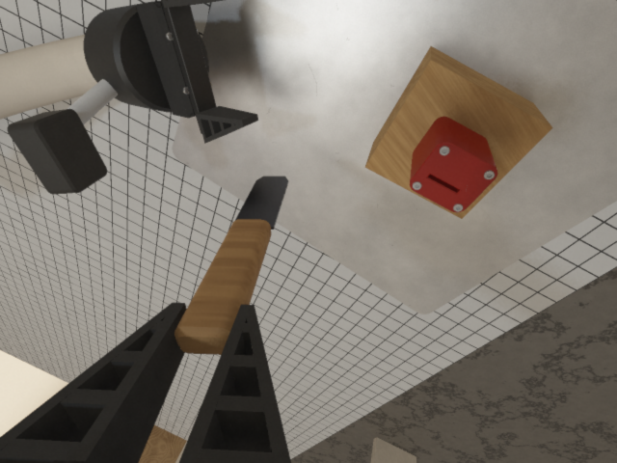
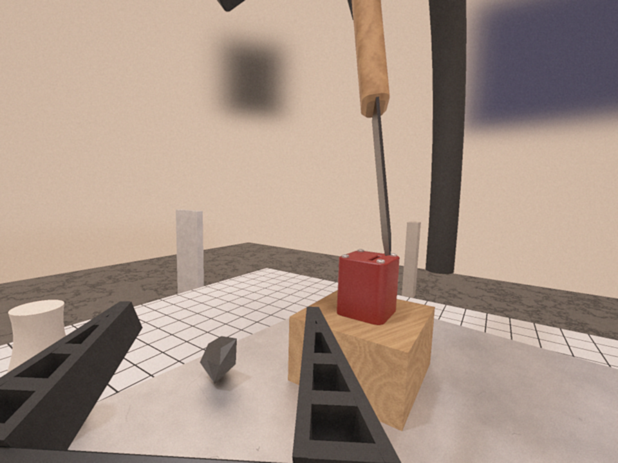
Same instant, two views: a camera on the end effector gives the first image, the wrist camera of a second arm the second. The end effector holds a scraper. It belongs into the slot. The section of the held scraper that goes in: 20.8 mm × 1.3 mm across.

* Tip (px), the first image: (274, 176)
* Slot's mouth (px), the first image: (443, 184)
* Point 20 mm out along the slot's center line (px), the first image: (444, 200)
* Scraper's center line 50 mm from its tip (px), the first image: (259, 212)
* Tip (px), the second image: (387, 255)
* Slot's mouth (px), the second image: (374, 257)
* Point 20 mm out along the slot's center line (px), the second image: (376, 232)
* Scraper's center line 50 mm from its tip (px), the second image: (378, 142)
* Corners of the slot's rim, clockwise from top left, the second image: (368, 259), (378, 255), (381, 255), (371, 260)
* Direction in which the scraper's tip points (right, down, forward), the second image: [0.06, 0.99, -0.11]
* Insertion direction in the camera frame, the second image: [-0.03, 0.99, 0.12]
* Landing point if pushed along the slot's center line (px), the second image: (384, 308)
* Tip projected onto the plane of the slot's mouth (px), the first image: (286, 160)
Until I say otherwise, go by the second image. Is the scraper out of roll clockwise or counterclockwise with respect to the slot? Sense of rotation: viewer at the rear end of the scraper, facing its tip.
Counterclockwise
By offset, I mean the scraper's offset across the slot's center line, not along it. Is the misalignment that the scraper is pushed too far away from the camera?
No
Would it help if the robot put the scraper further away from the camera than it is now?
Yes
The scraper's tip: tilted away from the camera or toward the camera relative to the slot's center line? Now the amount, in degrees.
Toward, 12 degrees
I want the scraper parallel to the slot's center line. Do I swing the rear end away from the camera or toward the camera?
Toward
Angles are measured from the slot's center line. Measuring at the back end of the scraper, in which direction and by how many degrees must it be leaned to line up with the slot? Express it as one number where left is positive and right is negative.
-8°
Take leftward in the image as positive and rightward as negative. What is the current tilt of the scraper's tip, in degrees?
-8°
